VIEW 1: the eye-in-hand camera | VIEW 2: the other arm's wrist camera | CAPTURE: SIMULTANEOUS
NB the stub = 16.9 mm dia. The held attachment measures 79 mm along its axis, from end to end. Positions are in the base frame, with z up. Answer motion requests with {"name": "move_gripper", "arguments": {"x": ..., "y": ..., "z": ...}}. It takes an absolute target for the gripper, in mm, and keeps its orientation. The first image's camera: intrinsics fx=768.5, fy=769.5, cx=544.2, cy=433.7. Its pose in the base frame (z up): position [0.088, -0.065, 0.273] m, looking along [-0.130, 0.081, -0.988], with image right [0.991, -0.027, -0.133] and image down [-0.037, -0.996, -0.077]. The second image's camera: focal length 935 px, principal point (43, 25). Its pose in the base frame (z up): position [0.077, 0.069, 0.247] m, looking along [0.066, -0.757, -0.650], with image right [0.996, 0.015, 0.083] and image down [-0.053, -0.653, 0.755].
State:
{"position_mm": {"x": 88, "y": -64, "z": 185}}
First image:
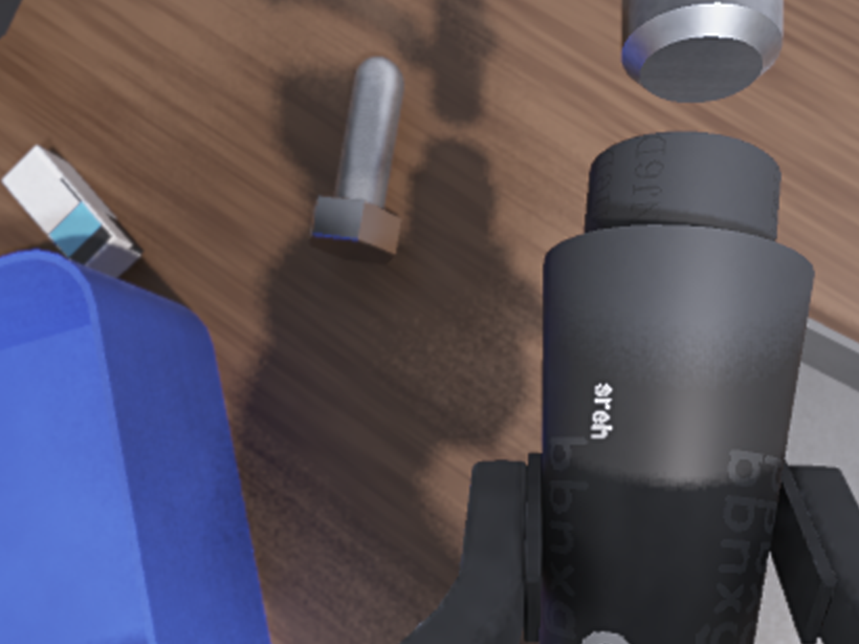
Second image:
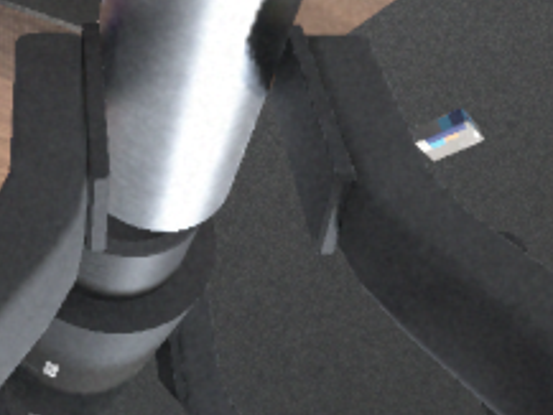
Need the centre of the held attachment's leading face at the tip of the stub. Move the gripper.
{"name": "move_gripper", "arguments": {"x": 90, "y": -55, "z": 190}}
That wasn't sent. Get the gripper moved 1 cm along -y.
{"name": "move_gripper", "arguments": {"x": 88, "y": -74, "z": 185}}
